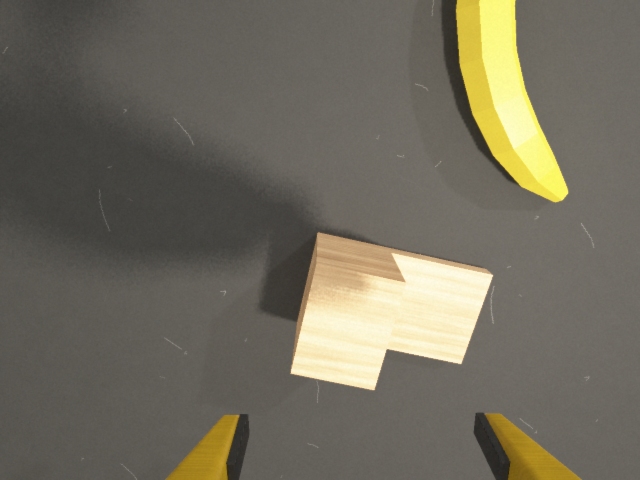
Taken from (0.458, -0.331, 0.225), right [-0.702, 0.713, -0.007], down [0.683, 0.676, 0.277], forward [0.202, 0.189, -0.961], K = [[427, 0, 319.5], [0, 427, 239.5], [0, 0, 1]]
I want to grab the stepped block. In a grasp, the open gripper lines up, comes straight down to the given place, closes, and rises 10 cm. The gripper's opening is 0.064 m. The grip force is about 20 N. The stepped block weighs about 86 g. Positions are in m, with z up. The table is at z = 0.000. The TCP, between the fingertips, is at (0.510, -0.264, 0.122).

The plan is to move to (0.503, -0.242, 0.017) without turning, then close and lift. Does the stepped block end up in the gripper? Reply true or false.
false
